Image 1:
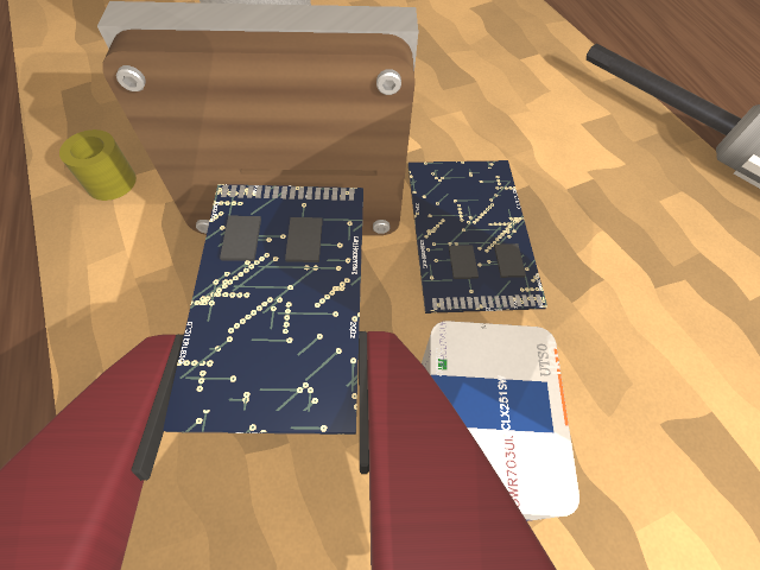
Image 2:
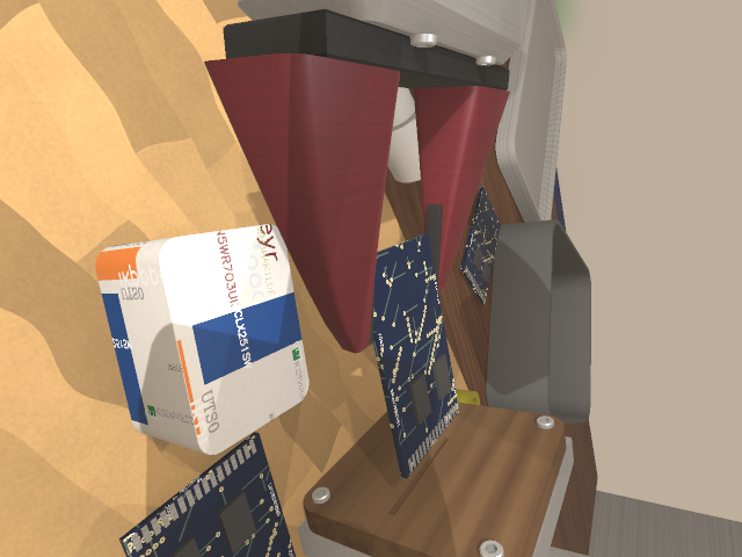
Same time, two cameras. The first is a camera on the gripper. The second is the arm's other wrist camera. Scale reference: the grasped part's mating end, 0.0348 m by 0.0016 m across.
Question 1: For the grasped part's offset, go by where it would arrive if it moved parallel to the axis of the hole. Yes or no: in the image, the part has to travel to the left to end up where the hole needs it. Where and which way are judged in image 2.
Yes

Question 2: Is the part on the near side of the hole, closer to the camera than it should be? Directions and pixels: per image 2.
No

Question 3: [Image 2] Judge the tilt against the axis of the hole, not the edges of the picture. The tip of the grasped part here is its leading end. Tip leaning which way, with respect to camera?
Toward the camera.

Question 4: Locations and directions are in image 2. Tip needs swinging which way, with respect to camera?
Away from the camera.
